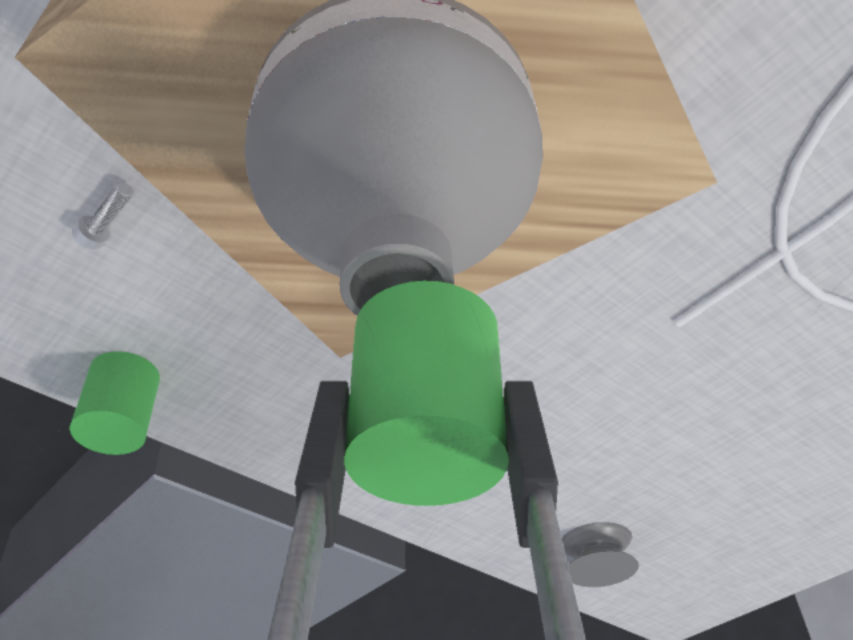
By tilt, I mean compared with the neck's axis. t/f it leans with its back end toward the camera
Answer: false
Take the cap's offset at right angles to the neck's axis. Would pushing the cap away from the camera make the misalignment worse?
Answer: Yes
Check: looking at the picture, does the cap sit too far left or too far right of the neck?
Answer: Too far right
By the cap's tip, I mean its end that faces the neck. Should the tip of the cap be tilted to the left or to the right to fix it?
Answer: The tip should be tilted to the left.
